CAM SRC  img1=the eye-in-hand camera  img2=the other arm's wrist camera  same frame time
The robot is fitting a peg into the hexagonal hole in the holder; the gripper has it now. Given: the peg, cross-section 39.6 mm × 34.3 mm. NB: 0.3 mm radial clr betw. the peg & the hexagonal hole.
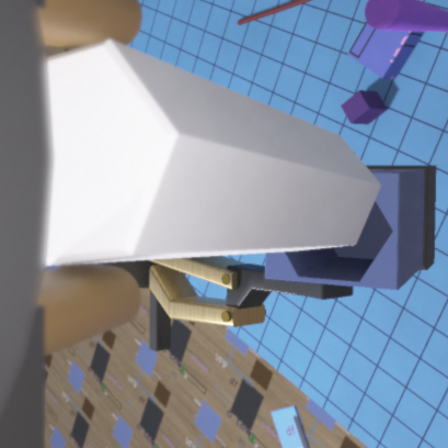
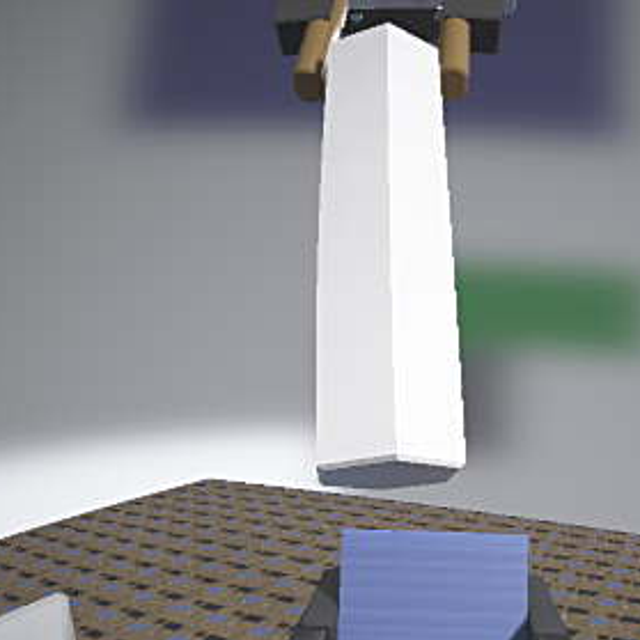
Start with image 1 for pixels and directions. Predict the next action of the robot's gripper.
Tilt the peg's back end 2° right and 5° toward the bottom of the picture, pivoting on its leading end. Roll it 10° clockwise, as seen from its back end. Move the peg 12.0 mm toward the bottom of the picture. Then slide it straight in.
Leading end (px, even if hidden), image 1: [317, 194]
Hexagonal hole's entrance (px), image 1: [329, 227]
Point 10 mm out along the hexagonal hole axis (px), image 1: [321, 230]
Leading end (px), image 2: [387, 476]
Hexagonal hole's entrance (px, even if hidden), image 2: [435, 544]
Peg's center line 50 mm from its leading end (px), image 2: [382, 293]
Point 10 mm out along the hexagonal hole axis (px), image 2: [436, 503]
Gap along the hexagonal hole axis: 16.2 mm
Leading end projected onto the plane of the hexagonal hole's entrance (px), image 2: [384, 543]
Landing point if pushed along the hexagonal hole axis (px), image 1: [328, 192]
